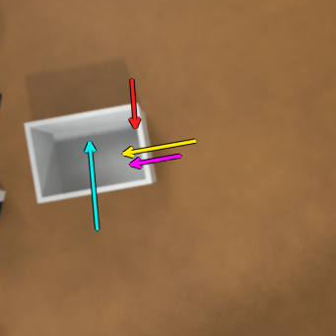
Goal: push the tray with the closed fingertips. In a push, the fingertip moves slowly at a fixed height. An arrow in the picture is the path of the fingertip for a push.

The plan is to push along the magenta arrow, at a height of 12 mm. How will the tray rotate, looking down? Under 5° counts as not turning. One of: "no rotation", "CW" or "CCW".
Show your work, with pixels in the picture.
The push goes from (179, 155) to (131, 164).
In the picture, it goes mostly left.
The center of mass is at (97, 155).
The push's line passes below the center of mass.
Pushing left, below the center of mass, turns it clockwise.
Answer: CW
